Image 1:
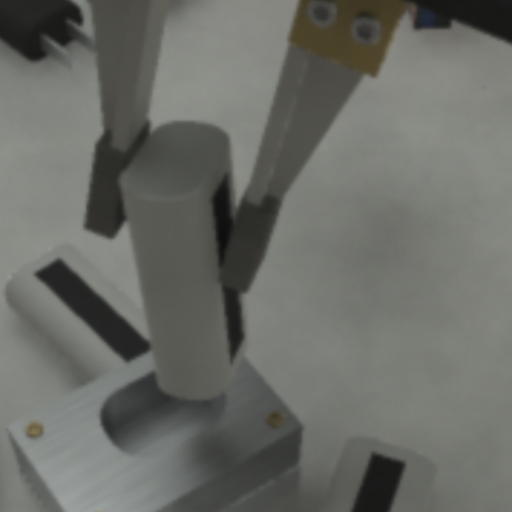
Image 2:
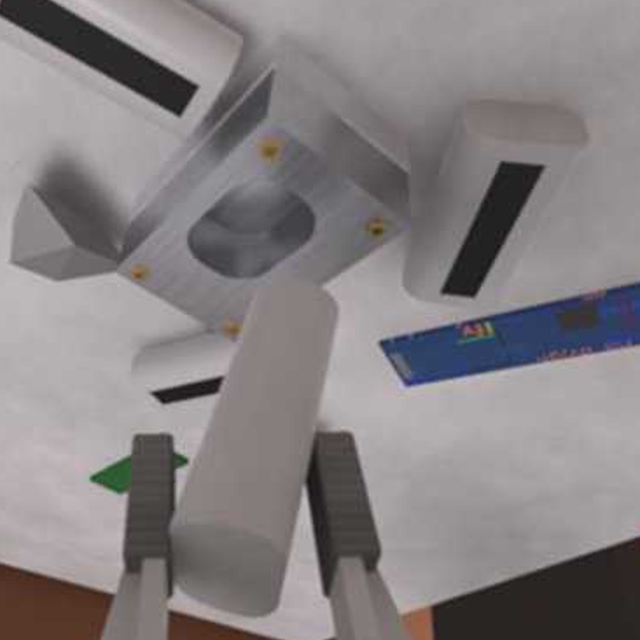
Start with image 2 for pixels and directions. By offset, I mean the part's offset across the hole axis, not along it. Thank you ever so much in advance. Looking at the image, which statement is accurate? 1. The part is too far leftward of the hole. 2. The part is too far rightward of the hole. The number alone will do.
2

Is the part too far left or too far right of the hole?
right

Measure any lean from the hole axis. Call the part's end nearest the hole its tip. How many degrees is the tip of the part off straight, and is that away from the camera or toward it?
8°, away from the camera

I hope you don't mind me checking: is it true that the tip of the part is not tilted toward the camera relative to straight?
Yes

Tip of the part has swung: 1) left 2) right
2

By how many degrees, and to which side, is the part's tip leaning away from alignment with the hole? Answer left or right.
8 degrees, right

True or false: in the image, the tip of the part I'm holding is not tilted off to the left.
True

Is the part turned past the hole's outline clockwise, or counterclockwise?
counterclockwise

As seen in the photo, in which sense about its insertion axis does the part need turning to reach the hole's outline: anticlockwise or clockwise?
clockwise

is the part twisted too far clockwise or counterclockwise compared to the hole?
counterclockwise
